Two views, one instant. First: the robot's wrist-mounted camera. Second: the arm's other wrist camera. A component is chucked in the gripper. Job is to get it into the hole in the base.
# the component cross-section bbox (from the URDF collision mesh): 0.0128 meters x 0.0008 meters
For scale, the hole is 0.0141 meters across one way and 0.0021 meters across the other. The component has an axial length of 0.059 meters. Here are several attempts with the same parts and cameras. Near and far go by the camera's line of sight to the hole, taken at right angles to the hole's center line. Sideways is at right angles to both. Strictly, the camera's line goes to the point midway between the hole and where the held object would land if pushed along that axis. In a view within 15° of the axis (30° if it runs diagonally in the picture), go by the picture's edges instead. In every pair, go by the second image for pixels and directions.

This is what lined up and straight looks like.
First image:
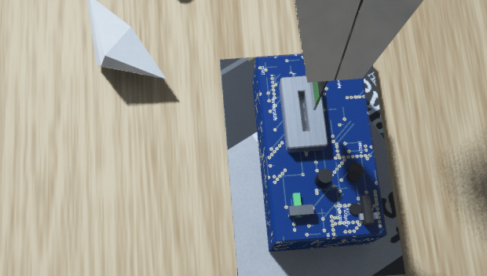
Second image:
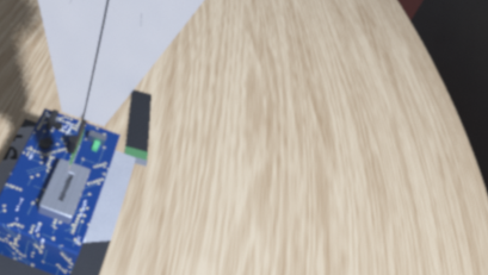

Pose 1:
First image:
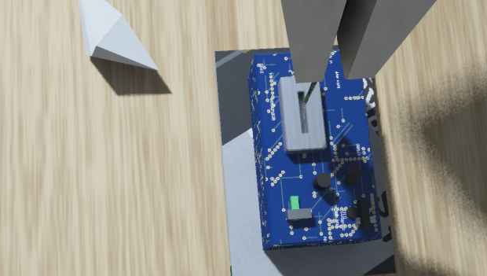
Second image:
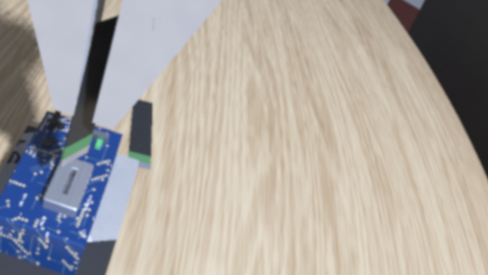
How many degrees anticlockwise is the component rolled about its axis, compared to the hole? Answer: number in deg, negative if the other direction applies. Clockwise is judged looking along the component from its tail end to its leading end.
-32

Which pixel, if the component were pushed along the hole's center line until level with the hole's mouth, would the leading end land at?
(67, 185)

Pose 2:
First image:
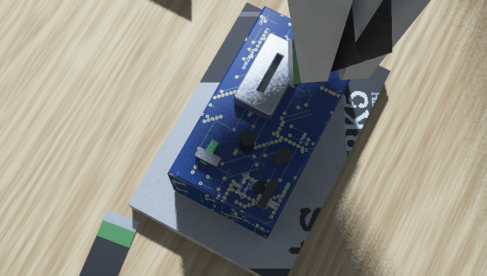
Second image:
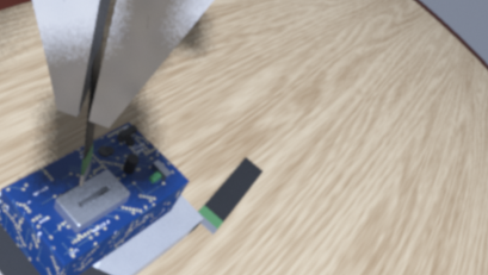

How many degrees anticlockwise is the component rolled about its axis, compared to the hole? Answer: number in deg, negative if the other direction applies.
+33

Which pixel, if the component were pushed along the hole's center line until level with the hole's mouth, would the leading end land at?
(81, 188)

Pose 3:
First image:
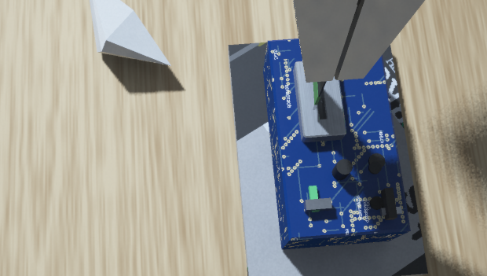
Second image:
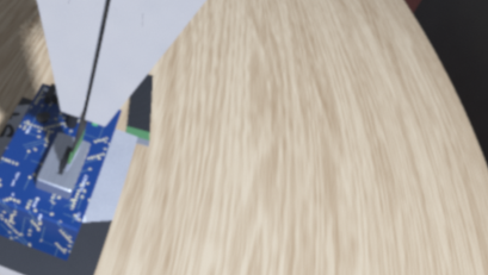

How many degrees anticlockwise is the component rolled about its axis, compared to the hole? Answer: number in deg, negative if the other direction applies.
-4

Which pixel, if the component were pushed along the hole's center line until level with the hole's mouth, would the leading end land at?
(71, 164)
